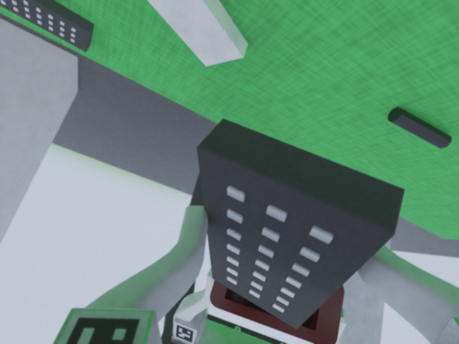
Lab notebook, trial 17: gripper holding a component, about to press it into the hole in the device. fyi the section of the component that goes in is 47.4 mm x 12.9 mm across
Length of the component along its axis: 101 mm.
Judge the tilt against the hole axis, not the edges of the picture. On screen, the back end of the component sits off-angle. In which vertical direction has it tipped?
Up

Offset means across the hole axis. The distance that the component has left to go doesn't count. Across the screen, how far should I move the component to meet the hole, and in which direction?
7.0 mm to the right

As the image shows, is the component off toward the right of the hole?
No

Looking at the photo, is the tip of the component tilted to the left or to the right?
To the left.

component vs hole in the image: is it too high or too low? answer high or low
high

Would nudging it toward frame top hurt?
Yes

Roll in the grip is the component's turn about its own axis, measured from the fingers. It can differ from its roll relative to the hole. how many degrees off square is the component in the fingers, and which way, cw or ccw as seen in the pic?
29° cw

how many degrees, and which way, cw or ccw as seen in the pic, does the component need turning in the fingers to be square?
29° ccw

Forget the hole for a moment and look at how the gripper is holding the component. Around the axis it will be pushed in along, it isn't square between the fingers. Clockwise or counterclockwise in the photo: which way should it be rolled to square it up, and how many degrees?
counterclockwise, 29 degrees

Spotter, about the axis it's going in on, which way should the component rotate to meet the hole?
Counterclockwise
